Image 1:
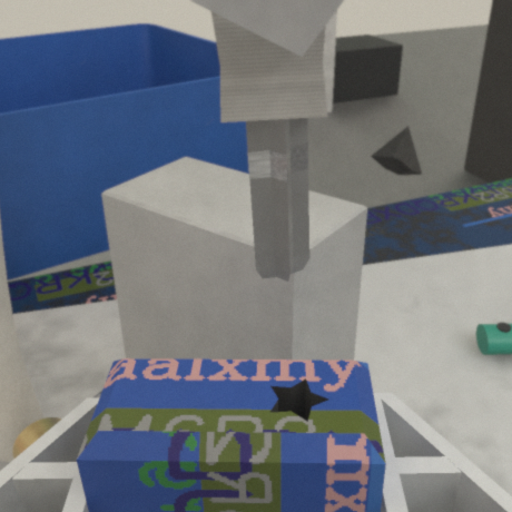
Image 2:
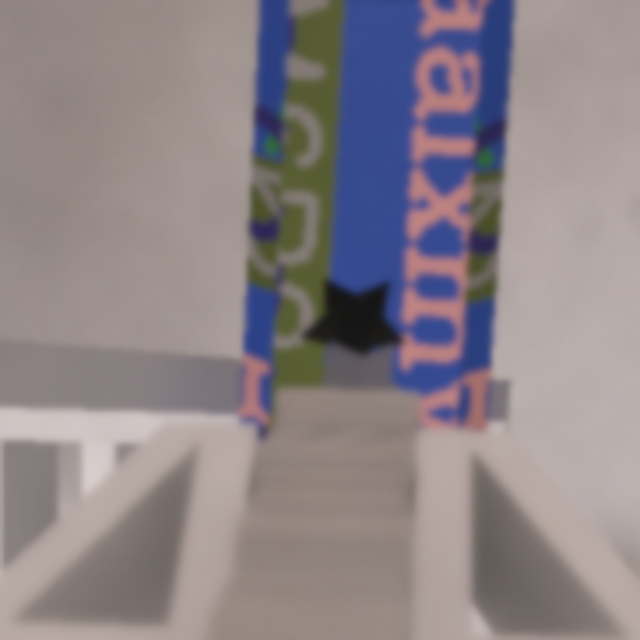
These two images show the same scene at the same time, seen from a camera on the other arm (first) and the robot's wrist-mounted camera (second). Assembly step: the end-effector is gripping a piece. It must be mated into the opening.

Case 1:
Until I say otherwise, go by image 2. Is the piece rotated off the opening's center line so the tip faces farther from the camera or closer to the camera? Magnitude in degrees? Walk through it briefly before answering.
If it were straight, the piece would be seen about 19° from end-on
It's seen about 17° from end-on
Its rear end leans 19 - 17 = 2° closer to the camera, so its tip points farther from the camera
So: 2° farther
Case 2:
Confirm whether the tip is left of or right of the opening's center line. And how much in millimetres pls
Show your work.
Tip at (363, 379), opening at (354, 323)
Gap along the axis ≈ 15.6 mm
Pushed straight in, it lands at (372, 298)
Its miss has a component of 15.0 px right
Scale that way ≈ 16.07 px/mm
Offset = 15.0 / 16.07 = 0.9 mm
So: 0.9 mm right
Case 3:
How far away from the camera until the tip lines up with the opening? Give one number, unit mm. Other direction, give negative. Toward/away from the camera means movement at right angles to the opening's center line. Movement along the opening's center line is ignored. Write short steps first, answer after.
Image 2: tip at (363, 379), opening at (354, 323)
Image 1: tip at (280, 270), opening at (296, 399)
Let g be the gap along the axis, d the offset away from image 2's camera, and s the offset to the right in image 2
s ≈ 0.9 mm
In image 2 it looks 2.9 mm out along the axis: 0.29 g + 0.96 d - 0.01 s = 2.9
In image 1 it looks 12.2 mm out along the axis: 0.74 g - 0.04 d + 0.67 s = 12.2
Solving: g = 15.6 mm, d = -1.7 mm
So: 1.7
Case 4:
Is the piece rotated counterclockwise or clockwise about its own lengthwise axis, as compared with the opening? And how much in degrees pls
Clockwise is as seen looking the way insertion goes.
2° counterclockwise
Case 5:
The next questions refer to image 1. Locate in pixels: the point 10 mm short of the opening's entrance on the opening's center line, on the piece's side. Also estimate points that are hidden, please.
(297, 323)
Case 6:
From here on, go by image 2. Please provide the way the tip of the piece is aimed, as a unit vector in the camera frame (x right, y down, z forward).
[0.03, -0.10, 0.99]
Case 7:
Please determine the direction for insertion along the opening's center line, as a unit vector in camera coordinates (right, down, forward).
[0.02, -0.14, 0.99]
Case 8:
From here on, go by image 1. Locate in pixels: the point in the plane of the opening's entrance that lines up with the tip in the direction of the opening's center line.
(281, 392)
